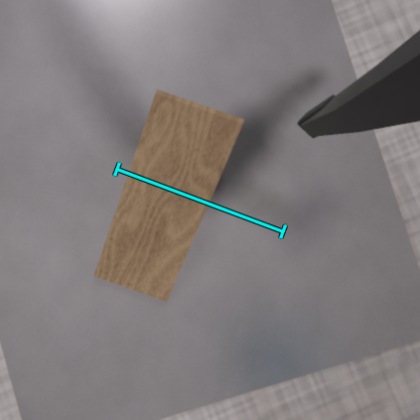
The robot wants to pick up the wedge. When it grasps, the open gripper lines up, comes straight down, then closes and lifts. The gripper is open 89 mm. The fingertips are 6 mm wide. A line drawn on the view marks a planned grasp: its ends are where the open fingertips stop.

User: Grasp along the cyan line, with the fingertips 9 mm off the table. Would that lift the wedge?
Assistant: Yes.
